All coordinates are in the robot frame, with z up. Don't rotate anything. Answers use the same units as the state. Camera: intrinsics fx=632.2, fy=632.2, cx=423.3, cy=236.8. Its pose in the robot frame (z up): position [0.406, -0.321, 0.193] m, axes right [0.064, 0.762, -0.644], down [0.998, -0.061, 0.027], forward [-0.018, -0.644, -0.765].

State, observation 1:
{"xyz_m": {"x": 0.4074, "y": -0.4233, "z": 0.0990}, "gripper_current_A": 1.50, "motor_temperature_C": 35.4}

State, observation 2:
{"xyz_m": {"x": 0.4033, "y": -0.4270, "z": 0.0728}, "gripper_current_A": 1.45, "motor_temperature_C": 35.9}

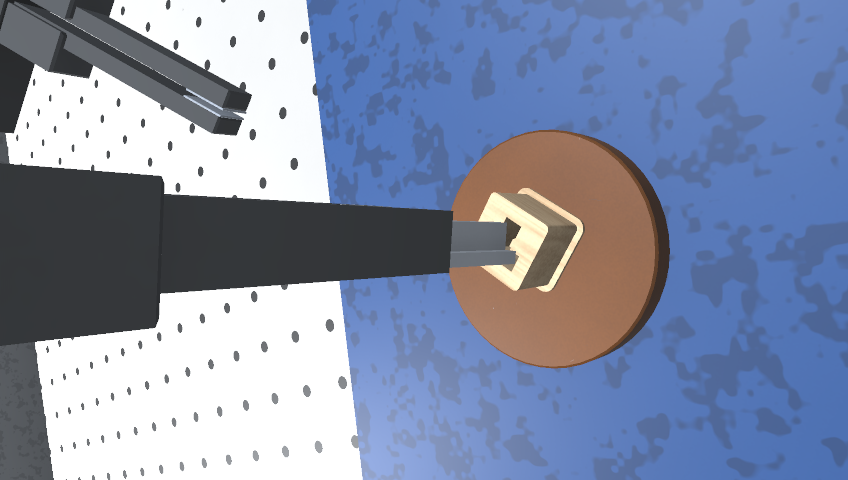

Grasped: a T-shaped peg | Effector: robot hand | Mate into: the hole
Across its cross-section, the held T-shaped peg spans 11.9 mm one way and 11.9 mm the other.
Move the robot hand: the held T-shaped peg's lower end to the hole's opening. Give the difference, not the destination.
{"x": -0.0002, "y": -0.0003, "z": -0.0027}
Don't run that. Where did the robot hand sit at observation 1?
{"x": 0.4074, "y": -0.4233, "z": 0.0990}
